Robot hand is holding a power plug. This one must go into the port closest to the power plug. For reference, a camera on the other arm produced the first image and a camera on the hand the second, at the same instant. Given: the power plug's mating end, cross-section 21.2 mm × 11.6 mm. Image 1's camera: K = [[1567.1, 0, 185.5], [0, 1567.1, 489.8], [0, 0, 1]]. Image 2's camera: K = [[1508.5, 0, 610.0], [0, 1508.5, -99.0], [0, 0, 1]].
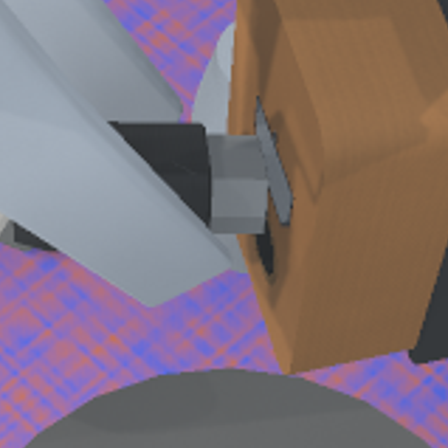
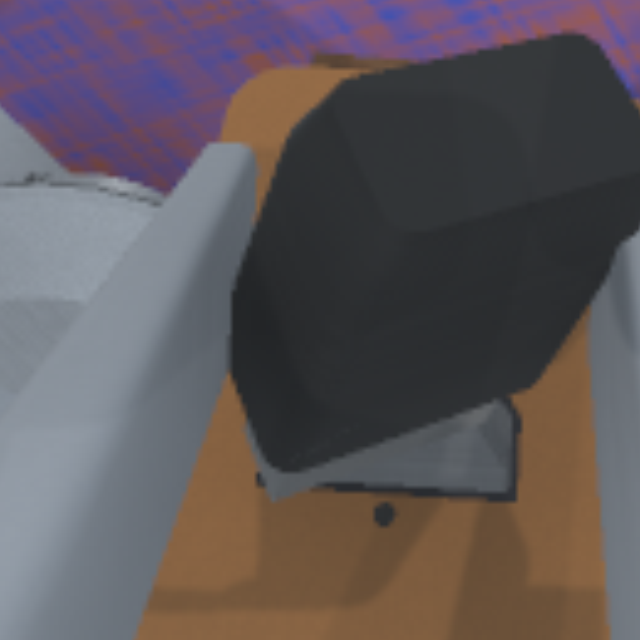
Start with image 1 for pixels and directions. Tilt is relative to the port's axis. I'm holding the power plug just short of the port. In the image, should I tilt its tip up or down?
Up

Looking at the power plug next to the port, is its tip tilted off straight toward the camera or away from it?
Its tip is tilted off toward the camera.

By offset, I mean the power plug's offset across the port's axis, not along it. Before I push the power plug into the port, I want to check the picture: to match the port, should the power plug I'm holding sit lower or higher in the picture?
higher

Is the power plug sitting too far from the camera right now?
No
